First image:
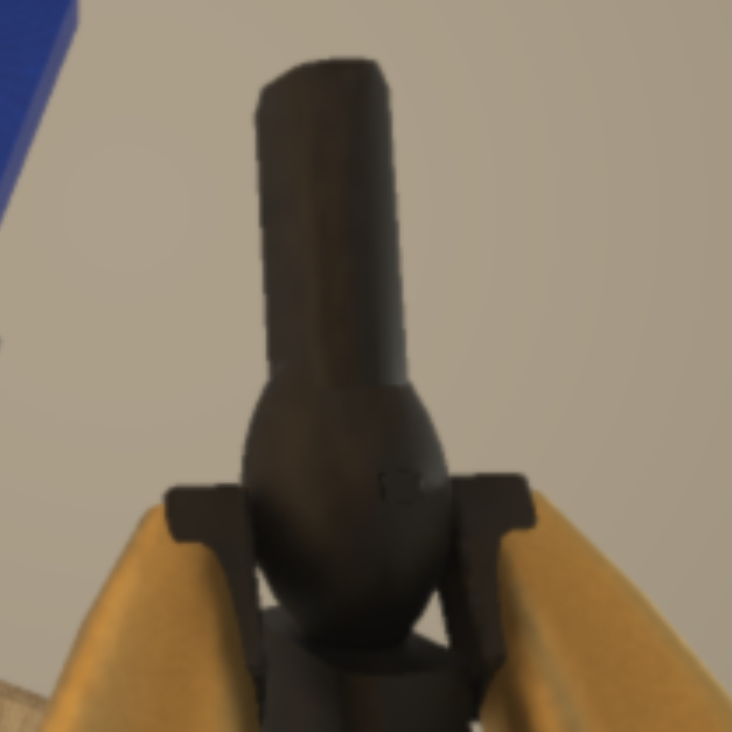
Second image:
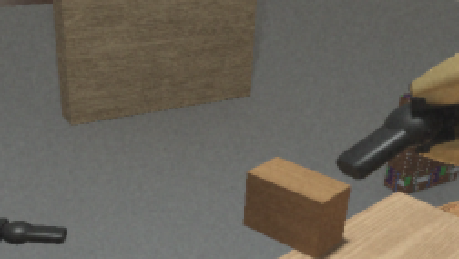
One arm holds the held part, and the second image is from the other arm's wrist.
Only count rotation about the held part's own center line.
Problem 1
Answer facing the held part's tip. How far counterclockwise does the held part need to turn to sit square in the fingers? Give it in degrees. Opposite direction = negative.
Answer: -13
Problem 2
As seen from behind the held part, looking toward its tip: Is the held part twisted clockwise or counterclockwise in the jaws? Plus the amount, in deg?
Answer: 13° clockwise
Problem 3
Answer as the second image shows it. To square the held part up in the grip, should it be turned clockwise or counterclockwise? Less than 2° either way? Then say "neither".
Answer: Clockwise
